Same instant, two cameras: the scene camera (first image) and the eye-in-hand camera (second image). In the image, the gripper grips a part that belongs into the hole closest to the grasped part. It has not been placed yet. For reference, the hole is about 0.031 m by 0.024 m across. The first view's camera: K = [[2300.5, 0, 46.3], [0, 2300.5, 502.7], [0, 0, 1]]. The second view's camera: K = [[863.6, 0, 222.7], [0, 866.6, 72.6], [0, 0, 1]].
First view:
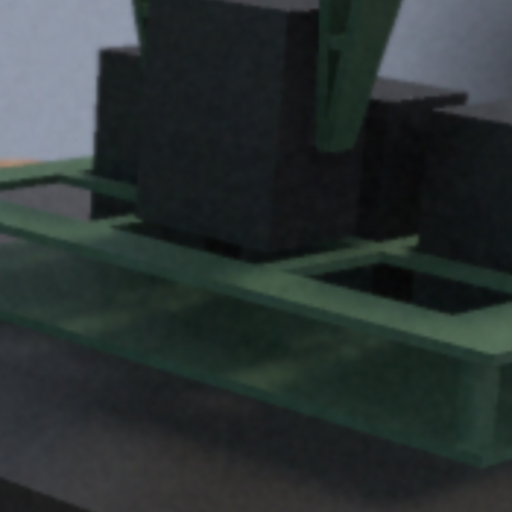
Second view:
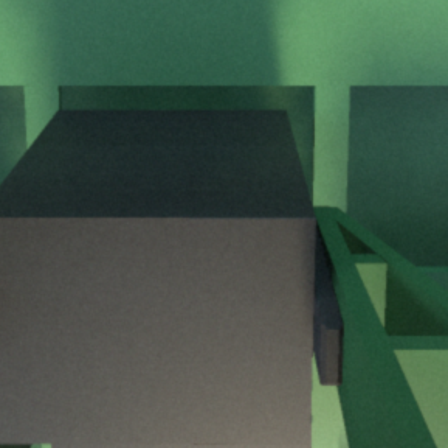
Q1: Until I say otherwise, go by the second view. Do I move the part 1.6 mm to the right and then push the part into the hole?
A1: Yes. It's already straight, so go ahead.
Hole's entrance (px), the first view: [232, 236]
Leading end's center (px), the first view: [244, 227]
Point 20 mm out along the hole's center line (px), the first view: [242, 106]
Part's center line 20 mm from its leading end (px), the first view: [254, 96]
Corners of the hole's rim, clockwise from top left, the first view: [106, 226], [210, 210], [360, 246], [257, 265]
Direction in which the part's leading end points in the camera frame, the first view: [-0.05, 0.94, 0.32]
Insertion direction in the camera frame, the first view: [-0.05, 0.95, 0.32]
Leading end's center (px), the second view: [173, 190]
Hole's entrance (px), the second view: [187, 181]
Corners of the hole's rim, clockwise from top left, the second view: [58, 85], [315, 85], [311, 272], [65, 272]
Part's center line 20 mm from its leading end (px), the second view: [161, 259]
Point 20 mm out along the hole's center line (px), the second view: [179, 246]
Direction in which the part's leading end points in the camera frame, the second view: [0.00, -0.21, 0.98]
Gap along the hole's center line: 1.7 mm
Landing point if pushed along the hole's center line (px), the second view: [174, 185]
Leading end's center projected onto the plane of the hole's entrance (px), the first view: [243, 238]

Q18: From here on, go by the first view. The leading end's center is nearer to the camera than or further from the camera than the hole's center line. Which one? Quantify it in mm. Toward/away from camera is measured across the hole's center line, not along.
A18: Nearer, 0.6 mm
